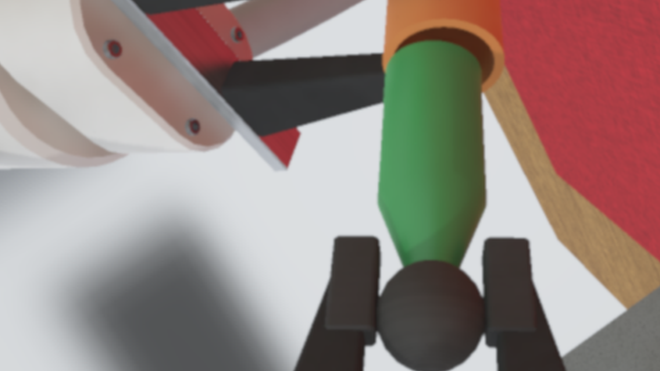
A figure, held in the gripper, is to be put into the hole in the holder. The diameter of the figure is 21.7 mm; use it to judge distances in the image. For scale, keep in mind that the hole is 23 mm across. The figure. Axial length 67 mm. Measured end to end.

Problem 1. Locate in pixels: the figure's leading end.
(433, 73)

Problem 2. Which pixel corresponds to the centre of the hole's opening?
(443, 63)

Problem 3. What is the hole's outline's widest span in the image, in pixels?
102 px

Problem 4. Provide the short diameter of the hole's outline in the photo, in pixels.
70 px

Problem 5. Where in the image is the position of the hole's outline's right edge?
(494, 64)

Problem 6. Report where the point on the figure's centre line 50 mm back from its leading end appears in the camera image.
(431, 276)

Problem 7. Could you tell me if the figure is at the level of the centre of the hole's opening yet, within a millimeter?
Yes

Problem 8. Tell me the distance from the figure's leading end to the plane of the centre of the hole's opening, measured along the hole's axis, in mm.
0.6 mm

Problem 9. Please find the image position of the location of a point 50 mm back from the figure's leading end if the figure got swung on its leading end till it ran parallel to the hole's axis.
(431, 275)

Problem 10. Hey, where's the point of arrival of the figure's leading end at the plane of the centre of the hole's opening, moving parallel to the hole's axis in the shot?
(433, 71)

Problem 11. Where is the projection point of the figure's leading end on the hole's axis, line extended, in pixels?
(443, 65)

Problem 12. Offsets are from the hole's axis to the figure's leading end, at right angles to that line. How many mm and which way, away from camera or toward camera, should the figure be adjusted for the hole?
2.4 mm toward the camera.
